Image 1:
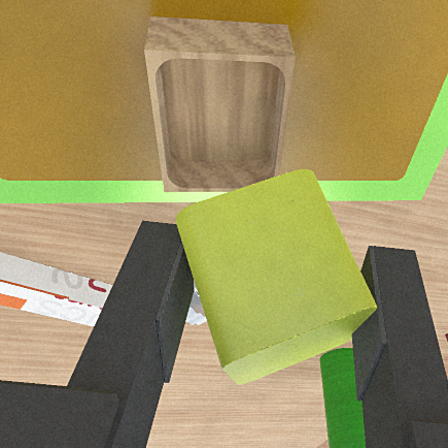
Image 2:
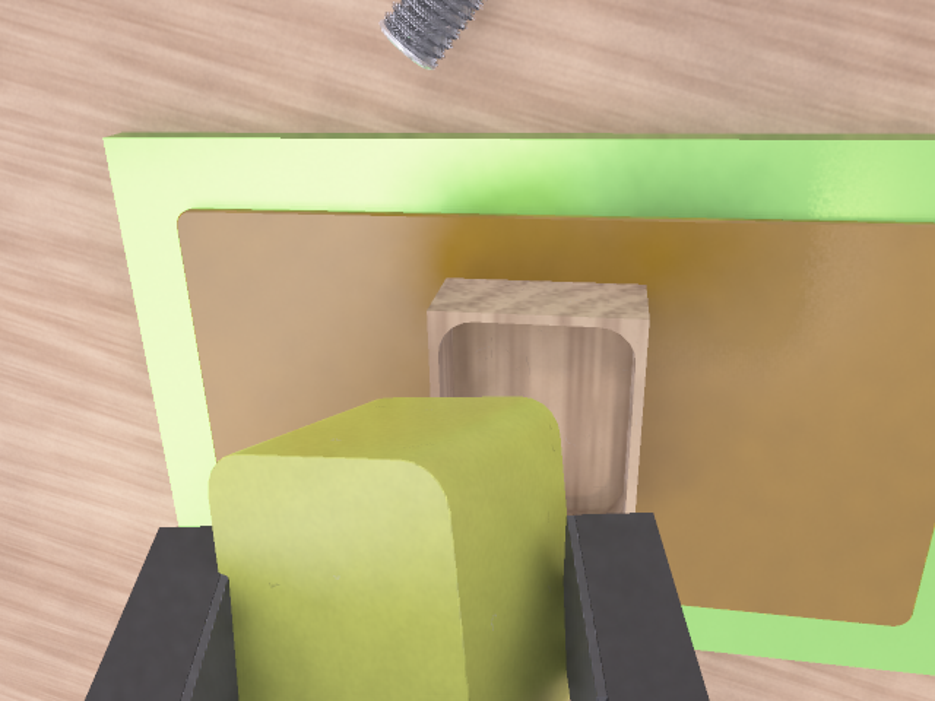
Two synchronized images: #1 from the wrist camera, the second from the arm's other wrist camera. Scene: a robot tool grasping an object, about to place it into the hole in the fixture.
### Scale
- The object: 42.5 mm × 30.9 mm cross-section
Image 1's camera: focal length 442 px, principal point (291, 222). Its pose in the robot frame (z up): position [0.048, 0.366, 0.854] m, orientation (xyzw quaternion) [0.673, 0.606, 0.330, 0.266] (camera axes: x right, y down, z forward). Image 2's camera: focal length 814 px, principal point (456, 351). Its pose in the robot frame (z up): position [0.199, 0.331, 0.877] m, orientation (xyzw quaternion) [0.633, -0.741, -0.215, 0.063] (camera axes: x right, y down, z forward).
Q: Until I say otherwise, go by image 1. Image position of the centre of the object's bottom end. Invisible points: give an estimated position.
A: (251, 228)
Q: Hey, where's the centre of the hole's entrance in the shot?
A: (222, 132)
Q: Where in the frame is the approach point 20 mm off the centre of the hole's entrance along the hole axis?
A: (223, 181)
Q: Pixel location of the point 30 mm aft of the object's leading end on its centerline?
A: (296, 345)
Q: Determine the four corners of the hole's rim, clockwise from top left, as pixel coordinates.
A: (152, 56), (288, 63), (272, 188), (169, 188)
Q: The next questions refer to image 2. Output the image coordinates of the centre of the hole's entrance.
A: (533, 442)
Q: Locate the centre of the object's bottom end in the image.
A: (465, 545)
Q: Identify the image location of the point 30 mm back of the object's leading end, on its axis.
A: (343, 644)
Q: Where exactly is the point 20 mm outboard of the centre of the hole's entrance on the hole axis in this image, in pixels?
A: (521, 506)
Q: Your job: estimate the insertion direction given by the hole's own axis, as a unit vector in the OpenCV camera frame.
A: [0.18, -0.40, 0.90]
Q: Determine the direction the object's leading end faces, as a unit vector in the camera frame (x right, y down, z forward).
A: [0.45, -0.15, 0.88]
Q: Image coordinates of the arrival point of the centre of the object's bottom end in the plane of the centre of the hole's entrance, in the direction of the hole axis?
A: (498, 428)
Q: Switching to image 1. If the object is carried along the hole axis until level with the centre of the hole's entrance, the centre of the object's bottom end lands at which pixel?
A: (243, 139)
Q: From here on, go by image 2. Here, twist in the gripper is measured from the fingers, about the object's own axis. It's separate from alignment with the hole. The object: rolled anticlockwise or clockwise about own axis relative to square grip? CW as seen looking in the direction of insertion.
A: Anticlockwise
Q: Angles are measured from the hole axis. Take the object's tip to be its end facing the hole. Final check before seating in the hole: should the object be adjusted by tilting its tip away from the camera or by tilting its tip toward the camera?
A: It should be adjusted by tilting its tip 10° toward the camera.
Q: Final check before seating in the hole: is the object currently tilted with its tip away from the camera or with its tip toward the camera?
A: It is tilted with its tip 10° away from the camera.
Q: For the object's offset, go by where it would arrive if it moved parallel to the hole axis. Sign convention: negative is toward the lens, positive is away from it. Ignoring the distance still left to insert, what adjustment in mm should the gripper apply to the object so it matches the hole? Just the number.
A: 1.2
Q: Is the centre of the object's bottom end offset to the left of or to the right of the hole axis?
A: Left
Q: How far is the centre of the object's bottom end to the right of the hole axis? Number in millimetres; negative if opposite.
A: -6.7
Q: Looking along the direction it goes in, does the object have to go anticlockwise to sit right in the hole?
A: No
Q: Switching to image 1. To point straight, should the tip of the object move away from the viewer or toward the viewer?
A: away
